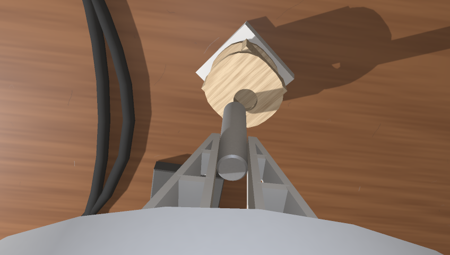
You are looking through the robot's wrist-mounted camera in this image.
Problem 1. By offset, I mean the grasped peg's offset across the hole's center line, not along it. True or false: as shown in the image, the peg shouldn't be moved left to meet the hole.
True
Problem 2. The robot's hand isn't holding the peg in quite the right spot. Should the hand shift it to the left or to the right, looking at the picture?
It should shift it to the right.
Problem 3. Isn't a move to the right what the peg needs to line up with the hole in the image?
Yes
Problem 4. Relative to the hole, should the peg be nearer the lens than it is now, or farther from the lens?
Nearer
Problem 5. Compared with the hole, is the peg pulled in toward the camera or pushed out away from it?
Pushed out
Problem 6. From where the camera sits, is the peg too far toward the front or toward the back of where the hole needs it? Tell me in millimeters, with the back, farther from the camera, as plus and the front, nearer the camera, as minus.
+4 mm
